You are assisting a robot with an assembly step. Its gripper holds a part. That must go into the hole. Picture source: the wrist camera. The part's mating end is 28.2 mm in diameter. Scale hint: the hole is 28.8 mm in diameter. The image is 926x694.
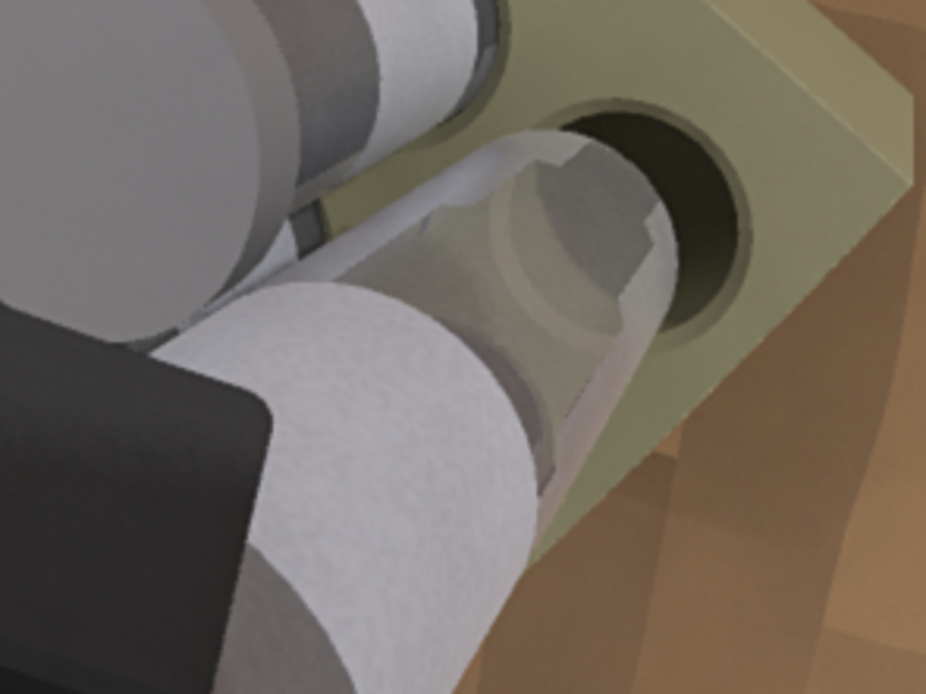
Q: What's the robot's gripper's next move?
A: Swing the part's rear end 2° toward the bottom of the picture, pivoting on its tip. Move the part 3.7 mm right and 2.1 mm toward the bottom of the picture. Then push it straight in.
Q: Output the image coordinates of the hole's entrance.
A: (618,231)
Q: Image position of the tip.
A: (551,255)
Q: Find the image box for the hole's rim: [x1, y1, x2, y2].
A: [504, 115, 735, 341]
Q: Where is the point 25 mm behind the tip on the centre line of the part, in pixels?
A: (486,324)
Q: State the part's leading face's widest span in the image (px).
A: 231
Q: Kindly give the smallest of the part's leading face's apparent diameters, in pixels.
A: 215
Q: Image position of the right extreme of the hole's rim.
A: (736,241)
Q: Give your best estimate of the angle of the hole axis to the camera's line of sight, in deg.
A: 20
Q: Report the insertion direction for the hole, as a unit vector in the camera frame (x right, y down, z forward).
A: [0.31, -0.21, 0.93]
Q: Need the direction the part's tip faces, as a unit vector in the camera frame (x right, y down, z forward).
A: [0.29, -0.18, 0.94]
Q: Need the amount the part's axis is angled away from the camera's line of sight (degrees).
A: 20
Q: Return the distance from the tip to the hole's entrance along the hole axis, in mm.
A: 18.0
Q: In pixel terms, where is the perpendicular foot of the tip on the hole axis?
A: (584,276)
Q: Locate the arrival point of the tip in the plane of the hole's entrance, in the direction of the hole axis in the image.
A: (588,212)
